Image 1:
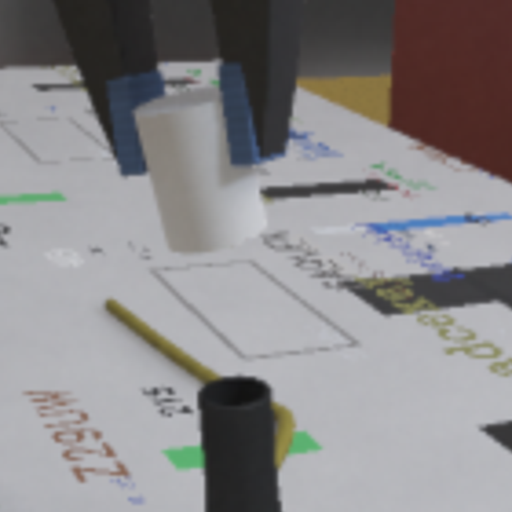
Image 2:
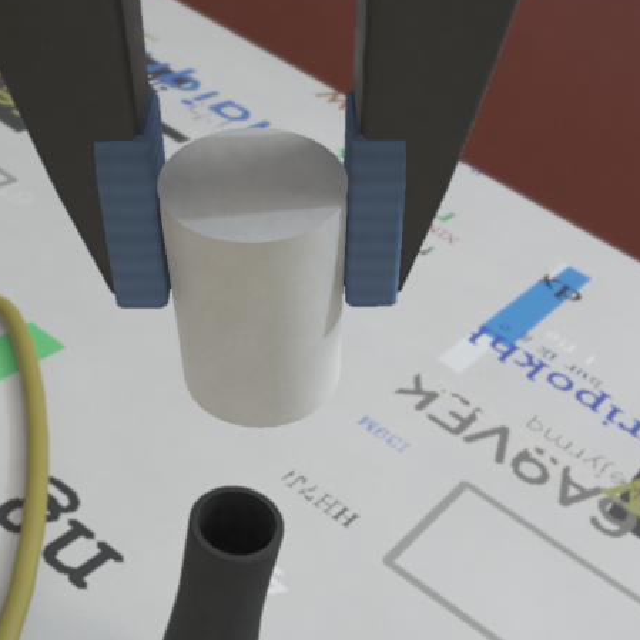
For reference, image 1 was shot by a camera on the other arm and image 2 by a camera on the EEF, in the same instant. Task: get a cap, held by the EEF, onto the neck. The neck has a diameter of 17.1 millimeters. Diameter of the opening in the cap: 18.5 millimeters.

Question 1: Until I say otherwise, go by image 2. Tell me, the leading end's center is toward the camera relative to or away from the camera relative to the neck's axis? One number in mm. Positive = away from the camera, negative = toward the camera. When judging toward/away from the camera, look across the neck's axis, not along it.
-0.5

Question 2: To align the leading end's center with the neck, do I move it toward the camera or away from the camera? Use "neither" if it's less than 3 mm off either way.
neither

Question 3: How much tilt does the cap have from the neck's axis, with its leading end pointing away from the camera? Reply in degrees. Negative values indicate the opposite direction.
2.0

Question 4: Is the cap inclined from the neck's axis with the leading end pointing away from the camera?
Yes

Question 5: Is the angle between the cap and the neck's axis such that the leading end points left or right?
Right
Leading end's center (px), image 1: [217, 236]
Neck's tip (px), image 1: [234, 391]
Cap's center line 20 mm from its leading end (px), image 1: [196, 149]
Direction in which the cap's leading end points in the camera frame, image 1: [0.23, 0.96, 0.15]
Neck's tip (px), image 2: [237, 522]
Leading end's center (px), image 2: [262, 370]
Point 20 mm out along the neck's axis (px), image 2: [253, 449]
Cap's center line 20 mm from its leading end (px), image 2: [256, 258]
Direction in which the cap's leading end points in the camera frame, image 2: [-0.01, 0.58, 0.82]
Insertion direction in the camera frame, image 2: [-0.19, 0.58, 0.79]
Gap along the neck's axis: 37.9 mm
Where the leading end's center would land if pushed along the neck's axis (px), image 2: [230, 523]
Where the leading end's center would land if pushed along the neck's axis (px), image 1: [229, 391]

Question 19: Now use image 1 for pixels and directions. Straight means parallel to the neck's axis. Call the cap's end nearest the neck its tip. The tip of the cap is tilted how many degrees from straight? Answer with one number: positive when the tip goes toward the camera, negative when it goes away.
+5.0°

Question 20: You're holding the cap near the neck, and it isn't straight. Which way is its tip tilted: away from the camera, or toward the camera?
toward
